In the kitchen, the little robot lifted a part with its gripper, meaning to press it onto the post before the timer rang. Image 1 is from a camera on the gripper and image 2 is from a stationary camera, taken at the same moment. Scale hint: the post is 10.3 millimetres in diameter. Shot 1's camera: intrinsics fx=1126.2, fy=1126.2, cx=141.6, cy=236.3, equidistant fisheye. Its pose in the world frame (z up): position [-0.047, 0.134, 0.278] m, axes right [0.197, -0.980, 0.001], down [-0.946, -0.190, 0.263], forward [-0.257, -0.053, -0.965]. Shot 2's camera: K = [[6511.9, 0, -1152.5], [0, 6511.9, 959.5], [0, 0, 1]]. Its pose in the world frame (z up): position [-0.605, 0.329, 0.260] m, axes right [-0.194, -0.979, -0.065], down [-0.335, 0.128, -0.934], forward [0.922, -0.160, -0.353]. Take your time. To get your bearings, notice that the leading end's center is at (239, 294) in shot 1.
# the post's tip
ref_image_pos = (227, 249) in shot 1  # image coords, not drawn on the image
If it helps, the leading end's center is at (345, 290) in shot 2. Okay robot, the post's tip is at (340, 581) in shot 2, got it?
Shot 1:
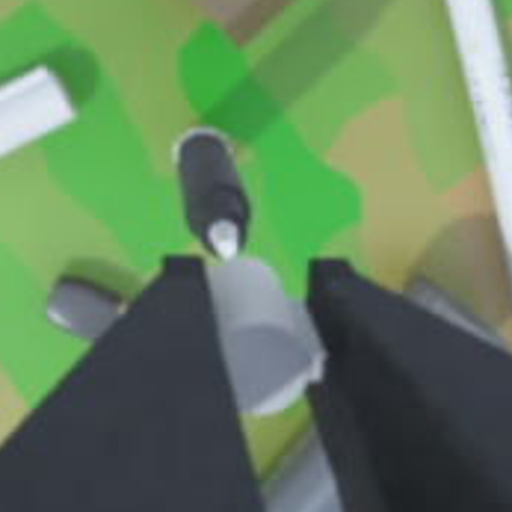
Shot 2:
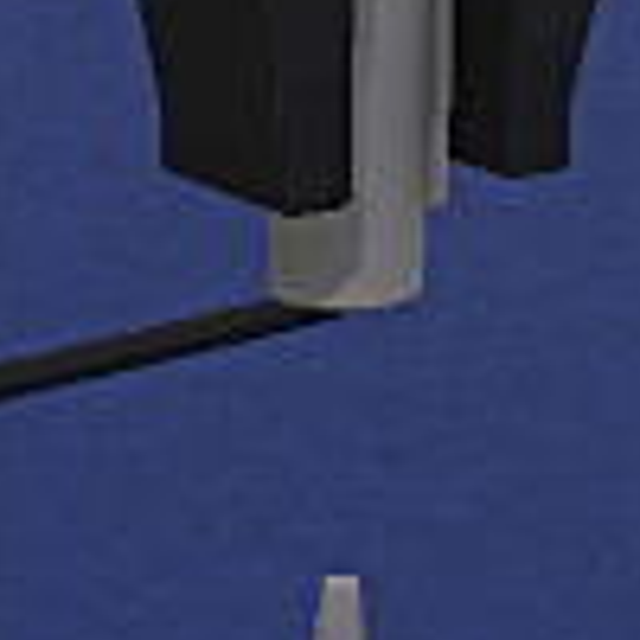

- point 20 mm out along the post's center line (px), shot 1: (236, 282)
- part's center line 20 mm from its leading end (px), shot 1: (251, 338)
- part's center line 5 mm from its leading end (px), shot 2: (346, 233)
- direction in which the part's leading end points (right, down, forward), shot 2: [0.06, 0.93, 0.35]
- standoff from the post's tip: 26 mm
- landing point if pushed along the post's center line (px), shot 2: (340, 581)
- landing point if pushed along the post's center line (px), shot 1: (227, 249)
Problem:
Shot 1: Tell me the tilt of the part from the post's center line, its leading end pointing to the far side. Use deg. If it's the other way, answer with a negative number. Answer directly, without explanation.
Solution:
0
